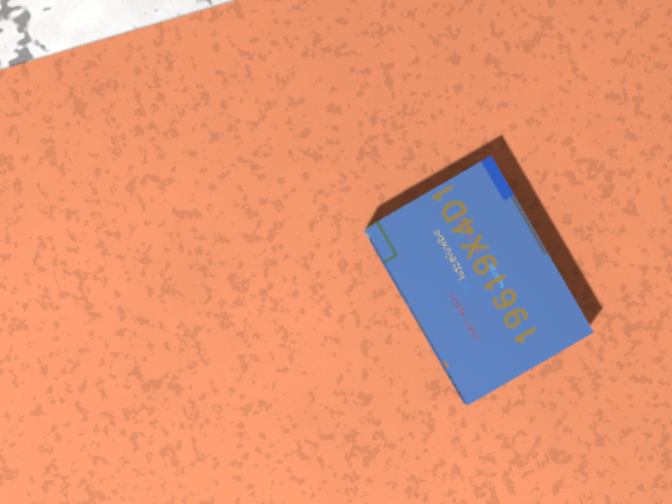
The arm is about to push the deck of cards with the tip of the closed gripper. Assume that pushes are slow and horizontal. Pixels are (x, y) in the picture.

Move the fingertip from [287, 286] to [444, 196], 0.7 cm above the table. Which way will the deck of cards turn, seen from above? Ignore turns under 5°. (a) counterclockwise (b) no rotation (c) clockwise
c
